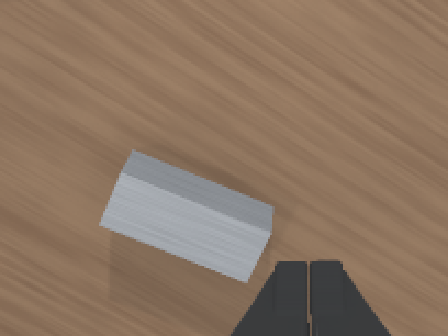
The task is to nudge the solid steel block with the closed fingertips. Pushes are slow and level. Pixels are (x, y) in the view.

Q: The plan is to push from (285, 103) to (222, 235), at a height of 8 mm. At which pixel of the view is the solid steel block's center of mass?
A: (189, 215)

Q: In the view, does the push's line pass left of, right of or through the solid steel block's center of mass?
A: Right of it

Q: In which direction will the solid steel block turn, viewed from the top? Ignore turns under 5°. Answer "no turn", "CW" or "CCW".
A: CW
